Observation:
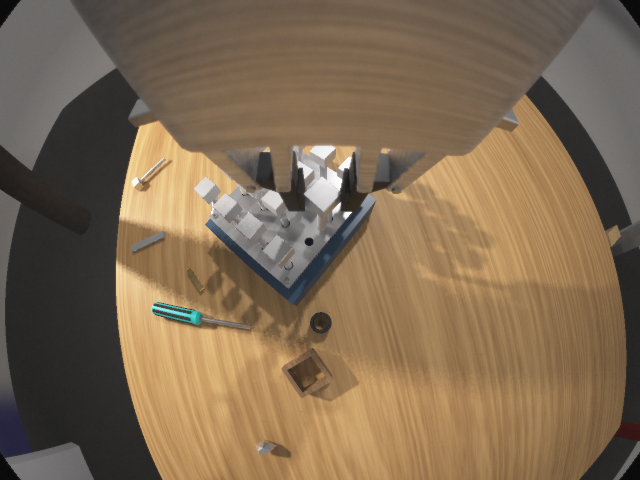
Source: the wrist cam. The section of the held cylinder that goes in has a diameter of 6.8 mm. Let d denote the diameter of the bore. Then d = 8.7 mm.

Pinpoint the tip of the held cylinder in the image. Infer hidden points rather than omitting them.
[321, 227]

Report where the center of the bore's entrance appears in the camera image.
[309, 241]

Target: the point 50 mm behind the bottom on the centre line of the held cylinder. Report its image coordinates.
[322, 206]

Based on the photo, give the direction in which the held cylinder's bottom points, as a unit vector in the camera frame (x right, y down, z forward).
[0.00, 0.22, 0.97]

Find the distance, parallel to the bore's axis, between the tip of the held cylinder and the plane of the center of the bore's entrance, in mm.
Can't tell exactly at this size: roughly 9 to 33 mm. A closer look would help.

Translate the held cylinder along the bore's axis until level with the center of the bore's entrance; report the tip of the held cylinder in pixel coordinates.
[321, 238]

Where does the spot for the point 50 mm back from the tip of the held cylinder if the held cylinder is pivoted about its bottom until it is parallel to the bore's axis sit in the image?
[320, 199]

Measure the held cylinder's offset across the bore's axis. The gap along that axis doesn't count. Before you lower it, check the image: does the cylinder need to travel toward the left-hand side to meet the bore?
Yes

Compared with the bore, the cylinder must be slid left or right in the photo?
Left

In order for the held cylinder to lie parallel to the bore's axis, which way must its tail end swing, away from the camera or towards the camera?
away

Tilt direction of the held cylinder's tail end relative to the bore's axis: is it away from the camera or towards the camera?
towards
